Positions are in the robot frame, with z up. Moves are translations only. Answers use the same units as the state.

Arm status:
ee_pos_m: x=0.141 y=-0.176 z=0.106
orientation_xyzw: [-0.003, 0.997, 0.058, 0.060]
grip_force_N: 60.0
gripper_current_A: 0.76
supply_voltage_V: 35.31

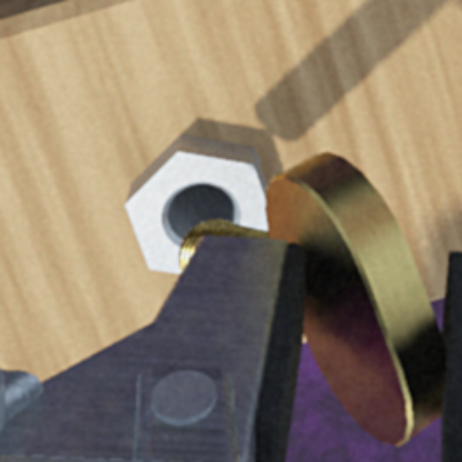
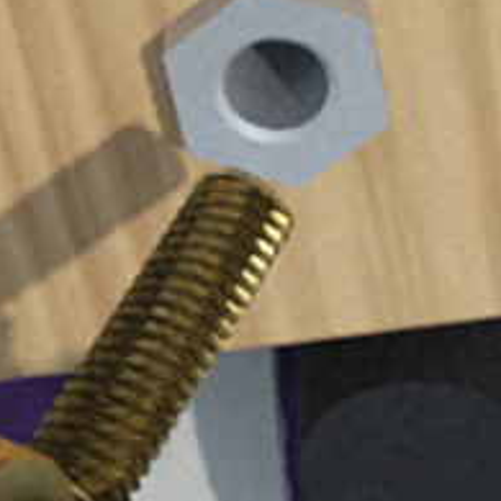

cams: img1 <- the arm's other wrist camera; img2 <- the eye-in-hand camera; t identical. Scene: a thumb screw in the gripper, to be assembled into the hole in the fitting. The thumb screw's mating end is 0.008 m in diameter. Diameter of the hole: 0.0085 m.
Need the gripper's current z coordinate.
0.106 m
